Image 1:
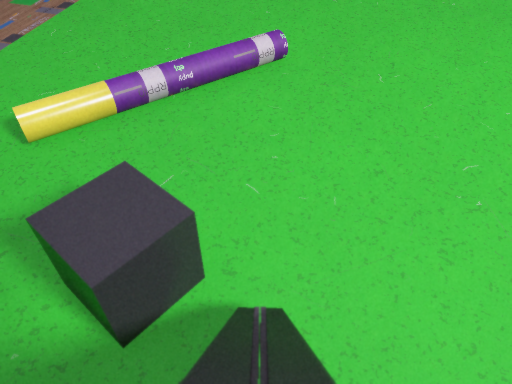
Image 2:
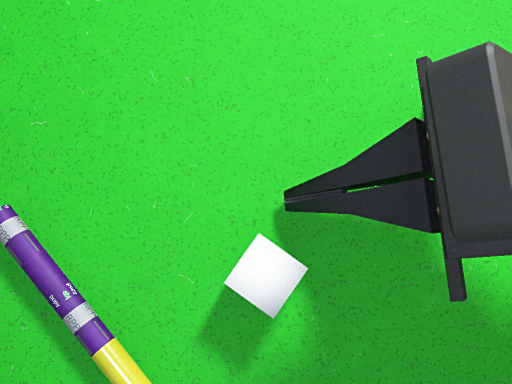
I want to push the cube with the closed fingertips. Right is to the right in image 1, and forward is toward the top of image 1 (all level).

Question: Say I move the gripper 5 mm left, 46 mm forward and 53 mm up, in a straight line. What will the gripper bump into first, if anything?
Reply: Nothing
